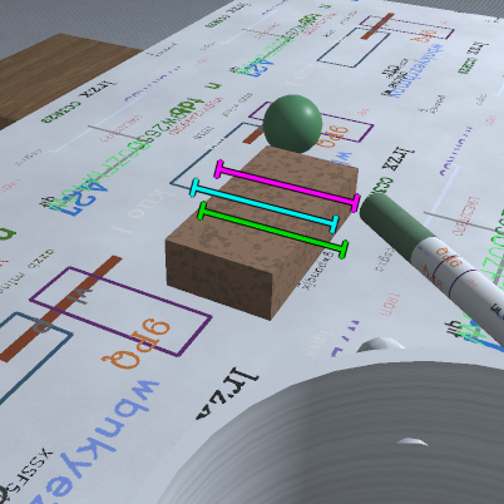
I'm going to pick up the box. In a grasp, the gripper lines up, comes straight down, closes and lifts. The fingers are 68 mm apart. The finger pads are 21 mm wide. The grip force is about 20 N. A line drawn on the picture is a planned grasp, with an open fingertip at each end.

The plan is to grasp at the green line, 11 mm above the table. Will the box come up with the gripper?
Yes
